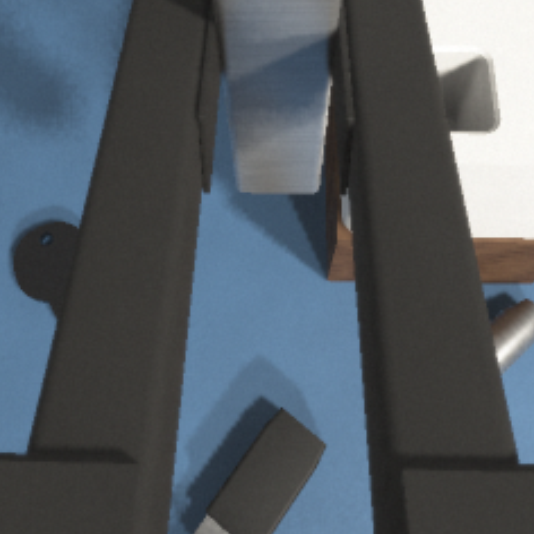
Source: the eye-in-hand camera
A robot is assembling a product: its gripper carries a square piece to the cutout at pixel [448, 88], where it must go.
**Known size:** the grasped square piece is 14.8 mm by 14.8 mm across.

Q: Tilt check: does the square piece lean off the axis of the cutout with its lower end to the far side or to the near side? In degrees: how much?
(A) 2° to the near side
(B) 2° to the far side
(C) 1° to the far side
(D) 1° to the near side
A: A
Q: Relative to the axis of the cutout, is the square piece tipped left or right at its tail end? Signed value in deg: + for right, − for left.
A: -1
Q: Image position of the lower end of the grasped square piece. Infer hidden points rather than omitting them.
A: [277, 156]
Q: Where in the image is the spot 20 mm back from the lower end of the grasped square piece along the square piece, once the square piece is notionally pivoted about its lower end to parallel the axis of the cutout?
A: [278, 112]
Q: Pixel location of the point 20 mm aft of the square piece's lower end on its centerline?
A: [277, 108]
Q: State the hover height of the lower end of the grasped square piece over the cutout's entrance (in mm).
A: 3.6 mm
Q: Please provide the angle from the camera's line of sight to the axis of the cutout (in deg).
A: 27°
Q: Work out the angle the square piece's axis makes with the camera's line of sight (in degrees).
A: 22°
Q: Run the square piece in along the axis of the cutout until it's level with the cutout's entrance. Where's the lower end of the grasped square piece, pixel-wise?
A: [277, 162]
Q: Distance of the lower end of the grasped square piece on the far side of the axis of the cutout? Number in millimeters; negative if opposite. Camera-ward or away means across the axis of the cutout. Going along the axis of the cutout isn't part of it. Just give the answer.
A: -23.6
